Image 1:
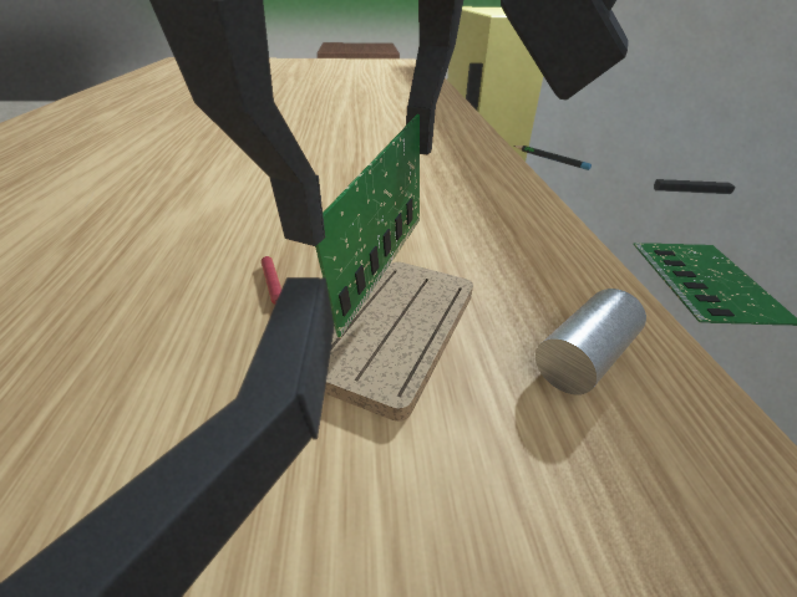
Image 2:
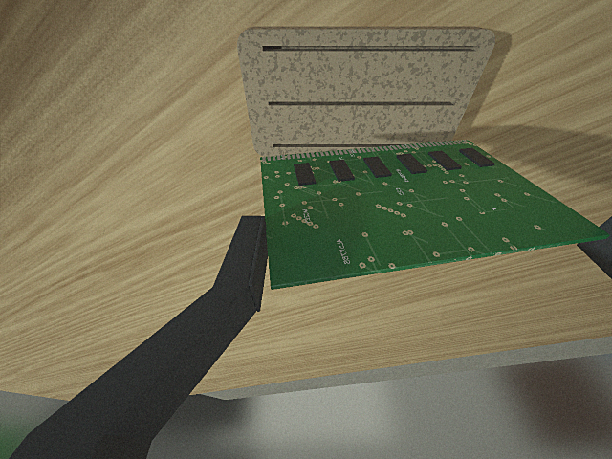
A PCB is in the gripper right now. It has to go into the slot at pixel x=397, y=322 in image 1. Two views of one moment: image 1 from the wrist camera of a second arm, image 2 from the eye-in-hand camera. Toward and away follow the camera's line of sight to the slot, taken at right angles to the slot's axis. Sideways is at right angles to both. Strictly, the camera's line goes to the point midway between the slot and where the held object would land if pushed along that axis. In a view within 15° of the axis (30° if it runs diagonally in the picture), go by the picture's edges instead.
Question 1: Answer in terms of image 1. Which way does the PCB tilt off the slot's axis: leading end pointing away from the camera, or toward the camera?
Away
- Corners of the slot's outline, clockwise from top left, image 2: (272, 101), (452, 101), (450, 105), (272, 105)
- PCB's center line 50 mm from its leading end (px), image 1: (376, 186)
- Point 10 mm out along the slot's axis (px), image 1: (397, 308)

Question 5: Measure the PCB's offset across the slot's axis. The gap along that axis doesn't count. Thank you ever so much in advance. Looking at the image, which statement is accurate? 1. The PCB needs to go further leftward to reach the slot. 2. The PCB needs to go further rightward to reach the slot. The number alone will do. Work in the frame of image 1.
2

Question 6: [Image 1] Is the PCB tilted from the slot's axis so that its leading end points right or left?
Right
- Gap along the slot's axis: 31 mm
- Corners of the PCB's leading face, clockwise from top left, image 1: (415, 222), (418, 223), (343, 334), (339, 333)
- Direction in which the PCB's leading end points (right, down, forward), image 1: [0.03, 0.68, 0.74]
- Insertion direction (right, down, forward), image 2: [0.00, -0.72, 0.70]
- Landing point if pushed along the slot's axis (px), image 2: (357, 120)
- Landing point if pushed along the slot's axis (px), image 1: (384, 317)
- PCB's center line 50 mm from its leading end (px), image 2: (430, 228)

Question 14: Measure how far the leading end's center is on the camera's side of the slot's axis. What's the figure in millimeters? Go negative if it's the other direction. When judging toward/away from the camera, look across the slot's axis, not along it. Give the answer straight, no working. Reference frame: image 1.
-4
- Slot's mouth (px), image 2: (361, 103)
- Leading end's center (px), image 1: (384, 271)
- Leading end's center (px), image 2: (368, 149)
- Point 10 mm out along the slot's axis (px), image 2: (365, 111)
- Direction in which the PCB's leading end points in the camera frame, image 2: [-0.17, -0.69, 0.70]
